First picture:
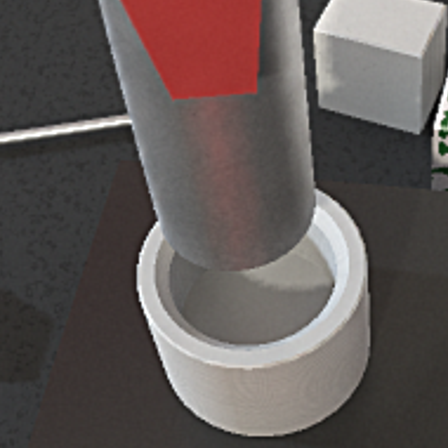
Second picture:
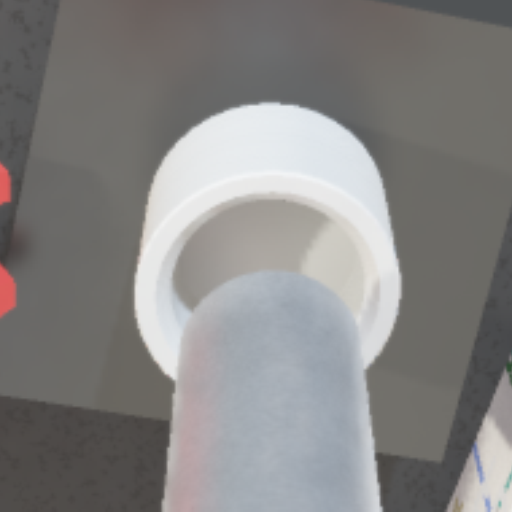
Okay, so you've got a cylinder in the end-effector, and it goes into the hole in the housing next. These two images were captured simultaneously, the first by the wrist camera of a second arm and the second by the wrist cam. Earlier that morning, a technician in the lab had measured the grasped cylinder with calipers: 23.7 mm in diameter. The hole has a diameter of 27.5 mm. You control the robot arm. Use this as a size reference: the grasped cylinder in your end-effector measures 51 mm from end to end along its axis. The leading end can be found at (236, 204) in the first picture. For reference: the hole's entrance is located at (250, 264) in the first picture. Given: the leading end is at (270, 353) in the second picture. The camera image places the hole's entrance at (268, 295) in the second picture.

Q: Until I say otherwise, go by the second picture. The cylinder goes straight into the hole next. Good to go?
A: Yes. It's lined up and straight, so slide it straight in.
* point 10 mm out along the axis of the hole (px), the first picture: (244, 229)
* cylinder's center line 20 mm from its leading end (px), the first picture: (220, 116)
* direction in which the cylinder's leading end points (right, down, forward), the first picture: [0.01, 0.68, 0.73]
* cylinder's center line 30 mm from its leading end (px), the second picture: (271, 496)
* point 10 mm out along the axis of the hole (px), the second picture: (269, 332)
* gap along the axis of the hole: 16 mm
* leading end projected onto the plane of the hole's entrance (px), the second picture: (269, 292)
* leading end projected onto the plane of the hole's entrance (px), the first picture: (247, 264)

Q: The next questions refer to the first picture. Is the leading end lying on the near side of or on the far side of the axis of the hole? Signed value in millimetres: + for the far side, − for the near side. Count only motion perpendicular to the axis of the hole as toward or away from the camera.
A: 0
